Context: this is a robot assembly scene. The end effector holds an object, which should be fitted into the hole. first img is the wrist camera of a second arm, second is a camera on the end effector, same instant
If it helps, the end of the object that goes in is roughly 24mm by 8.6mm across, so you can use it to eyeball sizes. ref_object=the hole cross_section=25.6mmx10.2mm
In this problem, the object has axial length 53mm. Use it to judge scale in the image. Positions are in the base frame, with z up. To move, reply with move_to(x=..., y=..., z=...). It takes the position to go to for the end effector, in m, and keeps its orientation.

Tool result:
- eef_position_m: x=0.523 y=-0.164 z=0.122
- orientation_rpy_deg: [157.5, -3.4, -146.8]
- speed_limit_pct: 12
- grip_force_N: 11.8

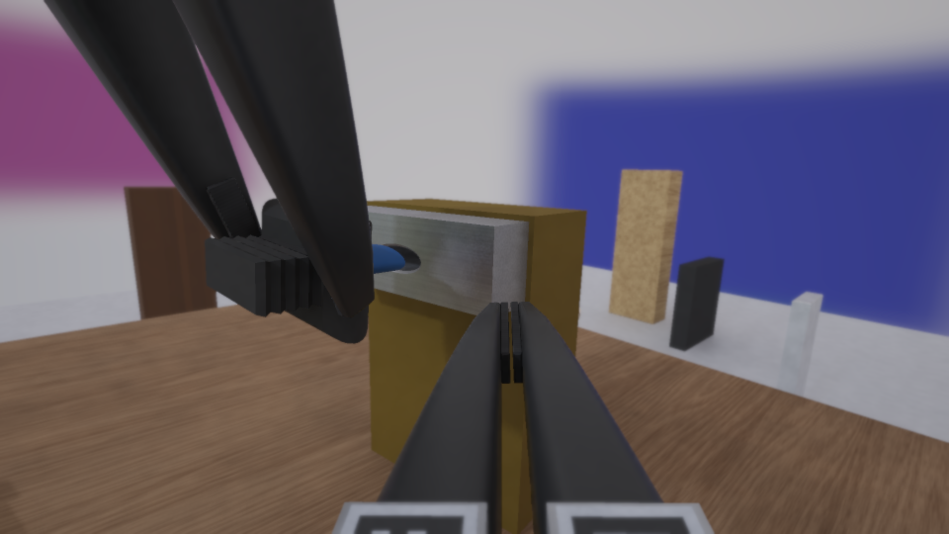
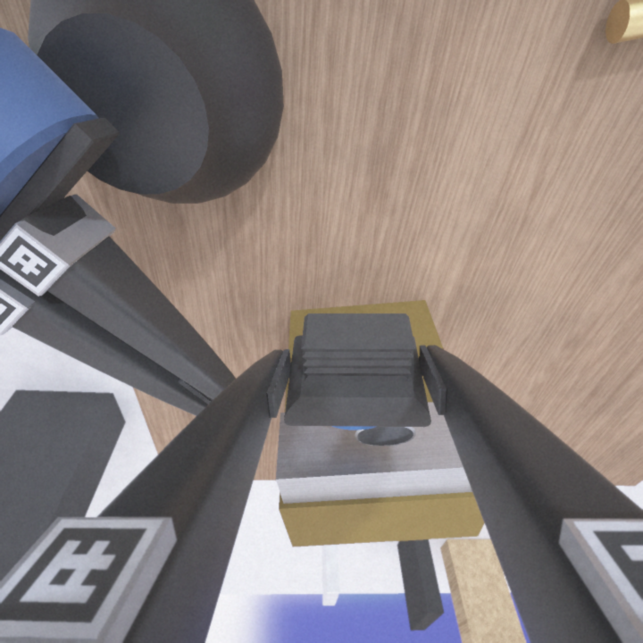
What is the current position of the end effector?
x=0.523 y=-0.164 z=0.122
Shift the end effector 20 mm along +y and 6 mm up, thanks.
move_to(x=0.523, y=-0.144, z=0.128)
